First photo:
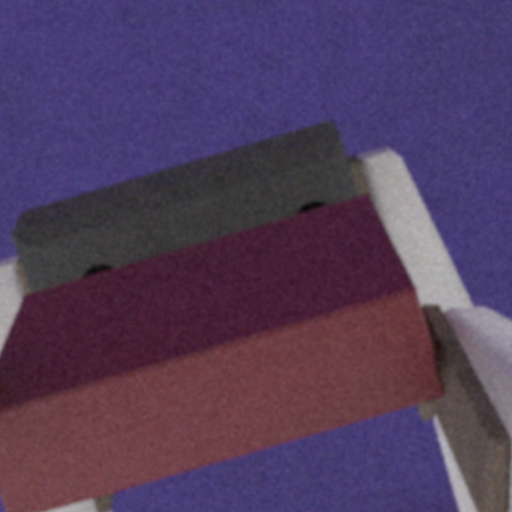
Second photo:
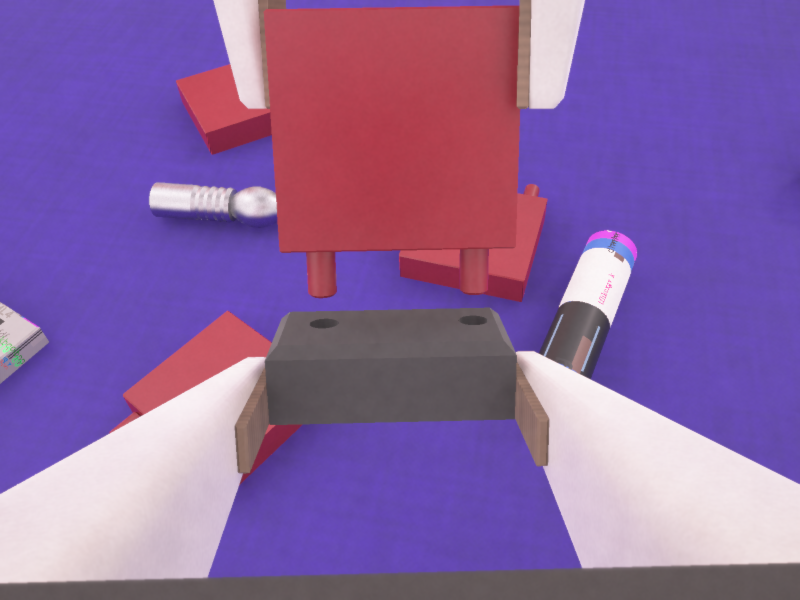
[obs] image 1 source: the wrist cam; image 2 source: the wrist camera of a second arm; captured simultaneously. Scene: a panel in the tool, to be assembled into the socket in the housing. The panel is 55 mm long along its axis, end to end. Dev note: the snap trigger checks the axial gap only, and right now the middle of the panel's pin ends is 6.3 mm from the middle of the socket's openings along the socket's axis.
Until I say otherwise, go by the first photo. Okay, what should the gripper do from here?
It's lined up and straight, so guide it straight in.

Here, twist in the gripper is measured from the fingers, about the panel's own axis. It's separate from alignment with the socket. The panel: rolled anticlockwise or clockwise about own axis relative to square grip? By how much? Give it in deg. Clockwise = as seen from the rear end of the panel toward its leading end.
16 degrees anticlockwise
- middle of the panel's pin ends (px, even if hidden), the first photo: x=208, y=264
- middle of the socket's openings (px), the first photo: x=208, y=253
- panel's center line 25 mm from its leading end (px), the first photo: x=209, y=319
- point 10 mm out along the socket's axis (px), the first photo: x=209, y=272
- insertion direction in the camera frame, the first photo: [-0.03, -0.22, 0.98]
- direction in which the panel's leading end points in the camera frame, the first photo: [-0.03, -0.22, 0.98]
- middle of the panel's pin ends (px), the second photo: x=398, y=293
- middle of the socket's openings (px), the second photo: x=398, y=321
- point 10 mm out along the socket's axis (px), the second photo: x=398, y=276
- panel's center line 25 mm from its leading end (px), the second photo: x=396, y=172
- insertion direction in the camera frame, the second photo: [0.02, 0.95, 0.30]
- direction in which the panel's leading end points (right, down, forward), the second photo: [0.02, 0.95, 0.30]
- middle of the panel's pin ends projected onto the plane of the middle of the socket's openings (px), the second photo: x=398, y=321
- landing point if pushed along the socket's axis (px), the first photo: x=208, y=253
